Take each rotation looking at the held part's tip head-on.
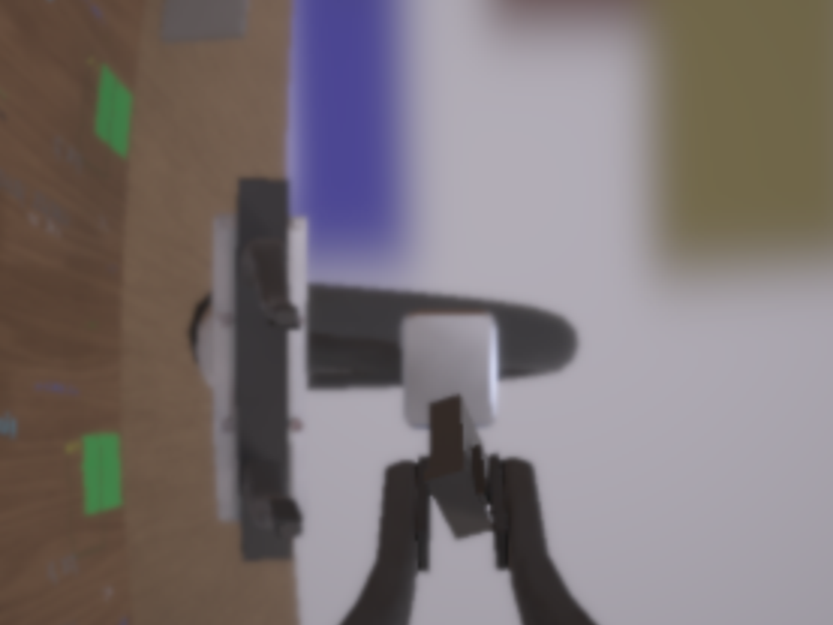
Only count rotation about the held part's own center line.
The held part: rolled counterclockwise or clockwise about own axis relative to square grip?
Clockwise
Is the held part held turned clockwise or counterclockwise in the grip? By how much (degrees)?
19 degrees clockwise
